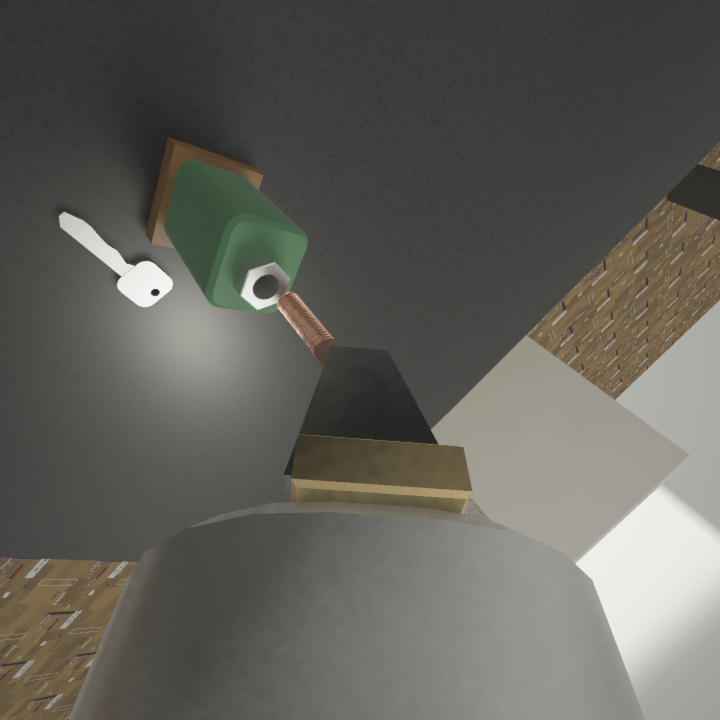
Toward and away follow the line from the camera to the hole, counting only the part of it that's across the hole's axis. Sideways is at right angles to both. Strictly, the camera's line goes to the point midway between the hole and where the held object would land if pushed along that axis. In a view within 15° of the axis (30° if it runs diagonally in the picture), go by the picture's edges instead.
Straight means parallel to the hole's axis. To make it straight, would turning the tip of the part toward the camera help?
No
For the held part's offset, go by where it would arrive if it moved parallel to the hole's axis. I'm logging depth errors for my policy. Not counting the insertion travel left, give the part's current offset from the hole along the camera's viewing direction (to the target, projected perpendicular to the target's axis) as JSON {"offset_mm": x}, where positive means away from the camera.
{"offset_mm": 7.5}
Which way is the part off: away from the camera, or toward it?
away
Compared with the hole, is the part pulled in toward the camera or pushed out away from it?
Pushed out
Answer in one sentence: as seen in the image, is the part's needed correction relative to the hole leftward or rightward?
Its needed correction is leftward.
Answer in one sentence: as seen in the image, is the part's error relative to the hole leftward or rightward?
Its error is rightward.
